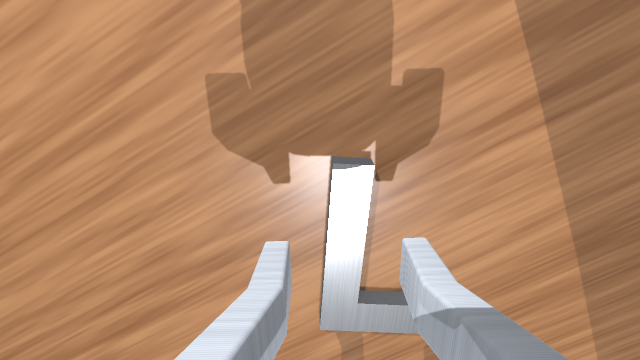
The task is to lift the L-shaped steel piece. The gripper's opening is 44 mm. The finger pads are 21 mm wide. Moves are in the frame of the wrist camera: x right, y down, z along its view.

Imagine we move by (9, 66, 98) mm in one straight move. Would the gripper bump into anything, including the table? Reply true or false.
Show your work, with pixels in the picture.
Path of the gripper's tip: (345, 262) to (348, 325)
Height above the table: 64 mm to -4 mm
After 91 mm, a finger hits the L-shaped steel piece at (384, 304).
Answer: true

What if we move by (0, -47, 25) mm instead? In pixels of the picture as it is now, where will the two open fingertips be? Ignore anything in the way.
(295, 151) and (388, 149)

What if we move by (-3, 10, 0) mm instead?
(284, 289) and (394, 287)

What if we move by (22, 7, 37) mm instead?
(341, 259) and (427, 257)

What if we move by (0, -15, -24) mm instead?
(284, 235) and (417, 232)

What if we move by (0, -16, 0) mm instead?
(290, 223) and (400, 220)

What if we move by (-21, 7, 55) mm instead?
(261, 252) and (340, 250)

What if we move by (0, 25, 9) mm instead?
(292, 317) and (396, 315)

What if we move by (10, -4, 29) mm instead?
(316, 241) and (407, 238)
